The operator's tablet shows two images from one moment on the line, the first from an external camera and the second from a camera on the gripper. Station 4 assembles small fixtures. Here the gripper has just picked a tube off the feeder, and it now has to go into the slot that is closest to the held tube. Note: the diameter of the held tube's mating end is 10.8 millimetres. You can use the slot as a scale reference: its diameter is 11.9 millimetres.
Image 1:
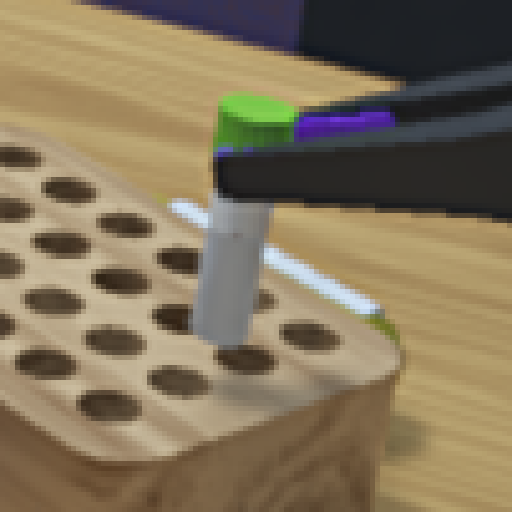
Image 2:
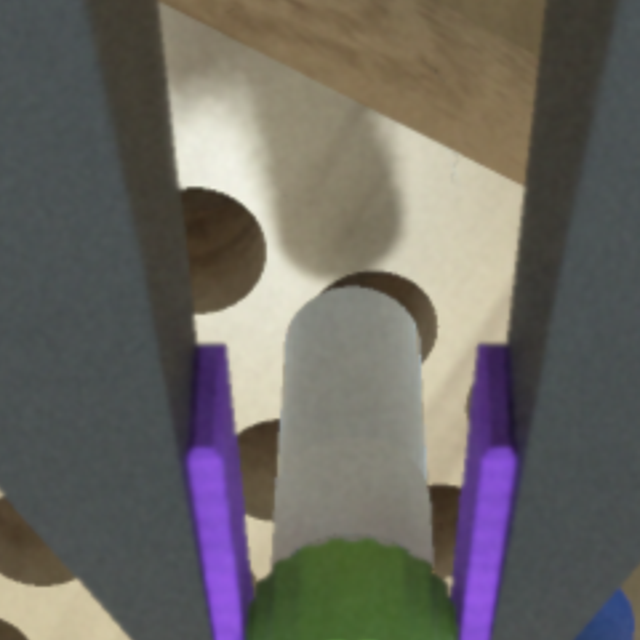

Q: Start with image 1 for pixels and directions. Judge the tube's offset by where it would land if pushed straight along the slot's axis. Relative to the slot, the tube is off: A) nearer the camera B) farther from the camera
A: B
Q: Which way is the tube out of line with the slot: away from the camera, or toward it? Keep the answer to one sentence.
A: It is out of line away from the camera.
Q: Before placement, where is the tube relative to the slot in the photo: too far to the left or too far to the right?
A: It's too far to the right.
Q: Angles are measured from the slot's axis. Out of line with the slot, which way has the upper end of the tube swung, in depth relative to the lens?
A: Away from the lens
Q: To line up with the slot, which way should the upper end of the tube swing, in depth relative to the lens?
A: Toward the lens
